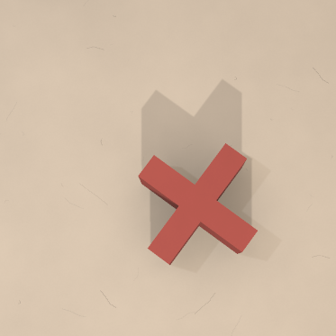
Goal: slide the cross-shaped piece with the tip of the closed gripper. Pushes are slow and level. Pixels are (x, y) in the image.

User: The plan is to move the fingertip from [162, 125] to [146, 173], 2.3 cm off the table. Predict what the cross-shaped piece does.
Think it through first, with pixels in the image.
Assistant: In the image, it goes mostly down.
The center of mass is at [197, 206].
The push's line passes left of the center of mass.
Pushing down, left of the center of mass, turns it counterclockwise.
Answer: It slides, and turns counterclockwise by about 20° (seen from above).
